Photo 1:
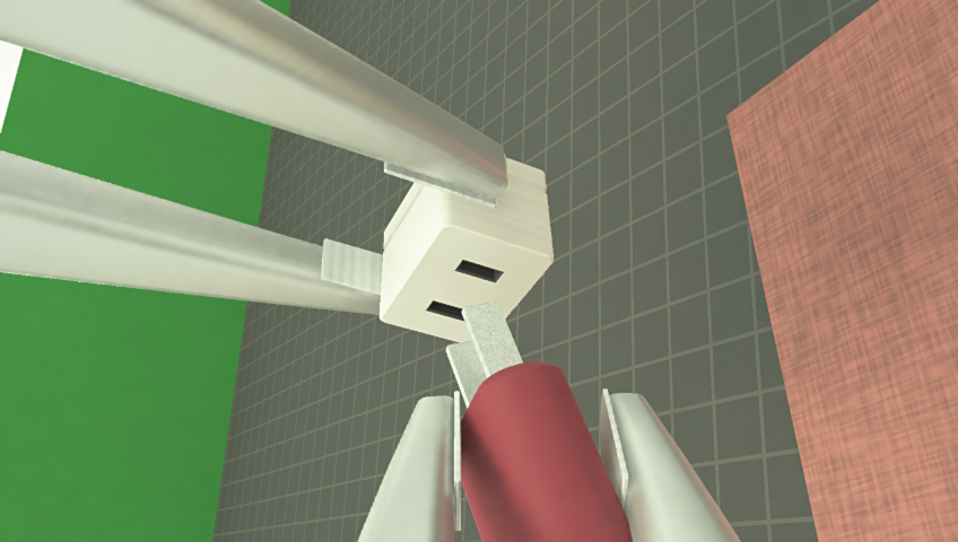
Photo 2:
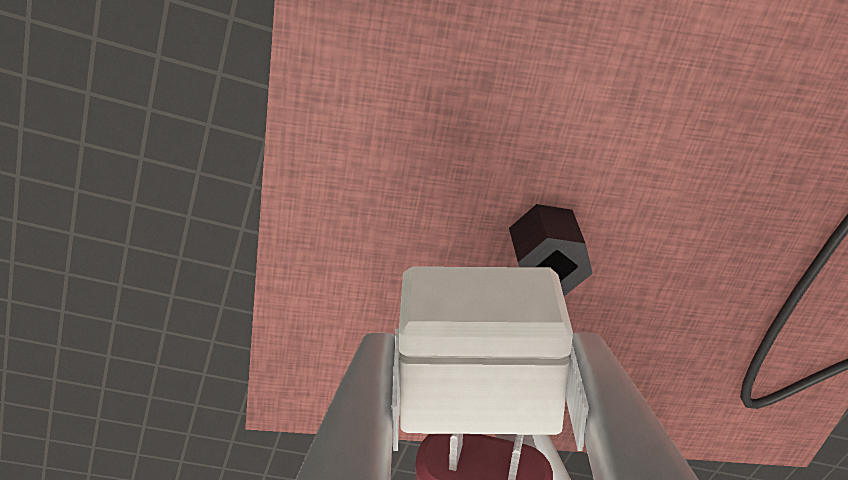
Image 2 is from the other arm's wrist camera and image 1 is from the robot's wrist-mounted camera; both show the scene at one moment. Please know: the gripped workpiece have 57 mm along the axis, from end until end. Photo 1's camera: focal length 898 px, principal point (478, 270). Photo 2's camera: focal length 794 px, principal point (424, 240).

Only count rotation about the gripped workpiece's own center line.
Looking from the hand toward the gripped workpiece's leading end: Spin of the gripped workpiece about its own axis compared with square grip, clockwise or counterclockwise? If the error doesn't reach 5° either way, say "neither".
Clockwise
